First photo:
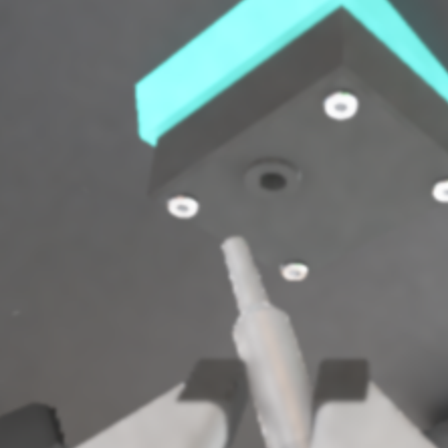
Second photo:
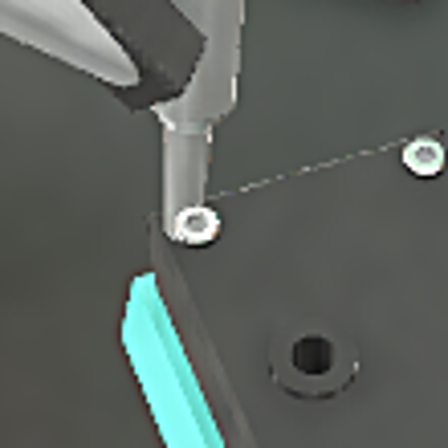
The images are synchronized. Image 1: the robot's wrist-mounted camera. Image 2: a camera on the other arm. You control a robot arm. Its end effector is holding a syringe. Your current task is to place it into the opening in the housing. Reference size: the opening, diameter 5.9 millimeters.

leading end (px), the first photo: [234, 244]
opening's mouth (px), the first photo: [272, 181]
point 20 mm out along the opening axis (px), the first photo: [268, 261]
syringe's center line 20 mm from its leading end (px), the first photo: [265, 338]
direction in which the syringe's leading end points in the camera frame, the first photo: [-0.34, -0.76, 0.55]
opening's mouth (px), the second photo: [313, 355]
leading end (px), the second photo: [182, 231]
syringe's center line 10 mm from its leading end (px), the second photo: [186, 157]
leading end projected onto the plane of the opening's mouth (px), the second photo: [196, 351]
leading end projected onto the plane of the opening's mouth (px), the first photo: [242, 134]

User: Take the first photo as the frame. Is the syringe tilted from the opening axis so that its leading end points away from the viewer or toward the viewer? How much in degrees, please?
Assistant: 3.0° away

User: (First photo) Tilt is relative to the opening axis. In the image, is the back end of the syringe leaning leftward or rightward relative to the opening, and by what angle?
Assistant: Rightward, 17.5°

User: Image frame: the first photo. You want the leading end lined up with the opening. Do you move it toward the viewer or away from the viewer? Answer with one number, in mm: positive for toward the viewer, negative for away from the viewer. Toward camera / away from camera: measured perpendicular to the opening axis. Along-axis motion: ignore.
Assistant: -13

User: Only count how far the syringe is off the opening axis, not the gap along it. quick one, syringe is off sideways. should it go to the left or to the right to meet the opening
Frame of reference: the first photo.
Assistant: to the right
